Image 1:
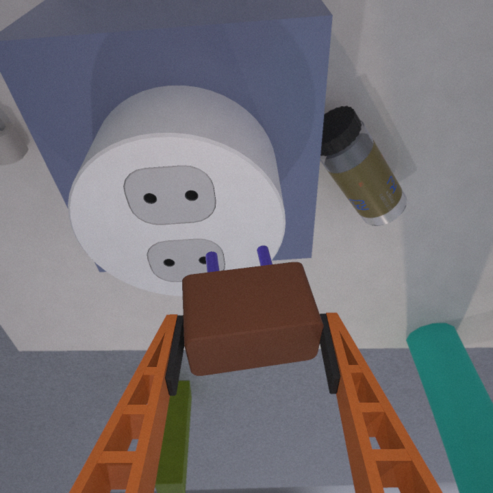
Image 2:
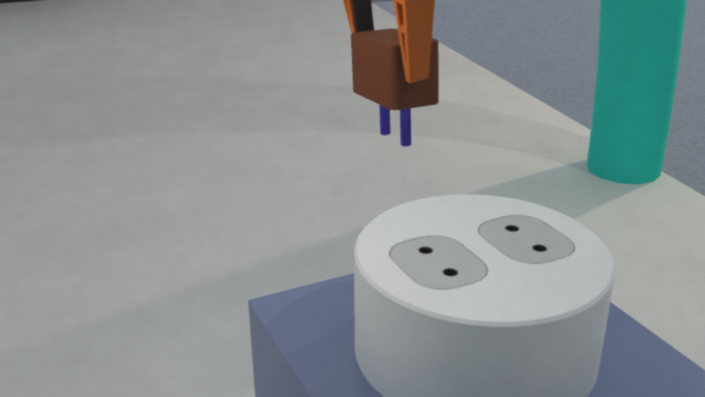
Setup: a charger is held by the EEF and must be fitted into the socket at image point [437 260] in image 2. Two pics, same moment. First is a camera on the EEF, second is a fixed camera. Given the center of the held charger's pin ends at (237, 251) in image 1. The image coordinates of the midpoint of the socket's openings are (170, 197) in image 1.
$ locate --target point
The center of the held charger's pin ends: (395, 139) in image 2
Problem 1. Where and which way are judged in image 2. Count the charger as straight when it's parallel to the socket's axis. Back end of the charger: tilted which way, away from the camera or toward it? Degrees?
Away from the camera, 6°
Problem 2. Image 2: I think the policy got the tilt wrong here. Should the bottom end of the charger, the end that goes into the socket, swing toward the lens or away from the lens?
away
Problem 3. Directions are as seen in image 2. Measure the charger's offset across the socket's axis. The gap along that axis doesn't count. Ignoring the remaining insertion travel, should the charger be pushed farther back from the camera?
No.
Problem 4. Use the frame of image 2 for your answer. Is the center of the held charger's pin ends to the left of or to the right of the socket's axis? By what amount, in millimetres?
18.7 mm left
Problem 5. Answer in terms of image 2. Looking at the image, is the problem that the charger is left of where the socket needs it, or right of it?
It's left of it.
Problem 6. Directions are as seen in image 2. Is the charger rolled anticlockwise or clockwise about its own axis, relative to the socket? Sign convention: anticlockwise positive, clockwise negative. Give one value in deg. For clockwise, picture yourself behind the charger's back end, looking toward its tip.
-2
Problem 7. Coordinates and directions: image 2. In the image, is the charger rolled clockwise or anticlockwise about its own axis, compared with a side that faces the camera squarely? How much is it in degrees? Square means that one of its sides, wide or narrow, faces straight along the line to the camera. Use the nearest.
26 degrees anticlockwise
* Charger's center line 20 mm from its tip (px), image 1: (244, 293)
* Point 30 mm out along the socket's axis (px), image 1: (163, 242)
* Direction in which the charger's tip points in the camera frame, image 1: [-0.15, -0.69, 0.71]
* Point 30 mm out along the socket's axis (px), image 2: (441, 193)
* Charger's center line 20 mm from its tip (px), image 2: (394, 91)
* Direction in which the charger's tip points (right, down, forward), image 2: [0.04, 0.94, 0.35]
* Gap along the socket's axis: 42.0 mm
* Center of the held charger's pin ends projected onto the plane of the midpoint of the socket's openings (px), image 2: (393, 230)
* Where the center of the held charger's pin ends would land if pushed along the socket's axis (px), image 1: (235, 185)
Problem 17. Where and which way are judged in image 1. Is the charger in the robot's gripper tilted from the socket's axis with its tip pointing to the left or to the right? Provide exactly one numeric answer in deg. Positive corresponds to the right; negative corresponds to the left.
-6
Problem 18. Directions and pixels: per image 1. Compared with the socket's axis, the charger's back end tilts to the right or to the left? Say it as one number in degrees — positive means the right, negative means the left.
6
